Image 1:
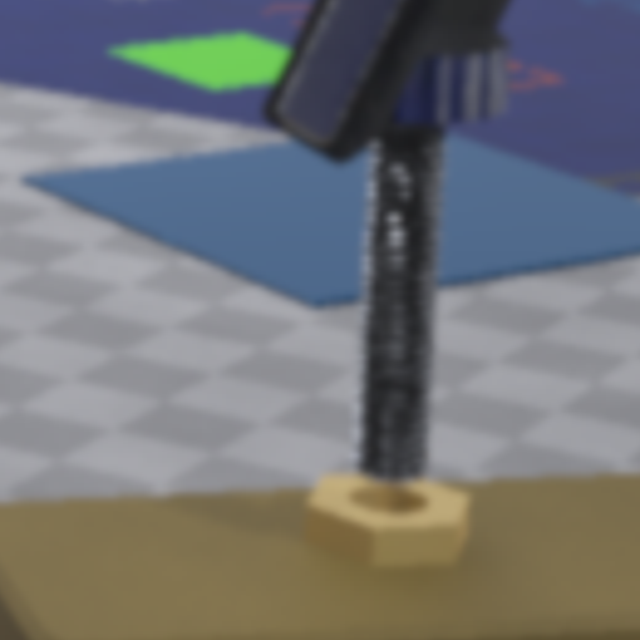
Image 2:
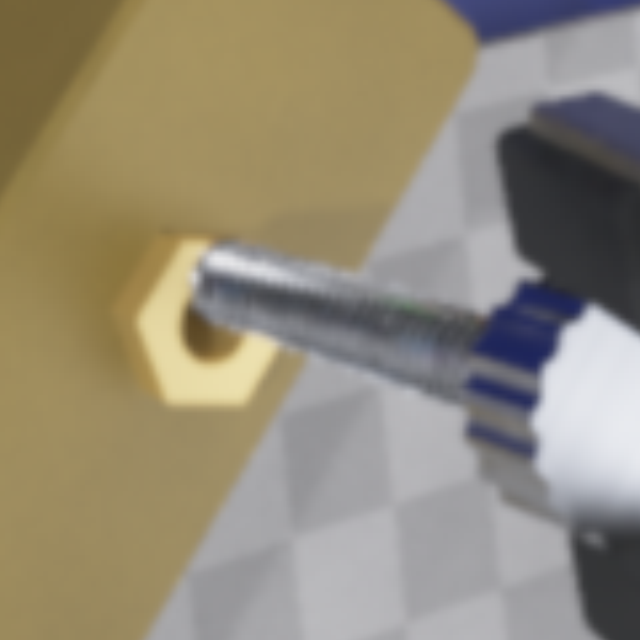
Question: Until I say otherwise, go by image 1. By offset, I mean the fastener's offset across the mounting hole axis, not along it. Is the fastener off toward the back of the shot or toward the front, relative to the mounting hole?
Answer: Toward the front
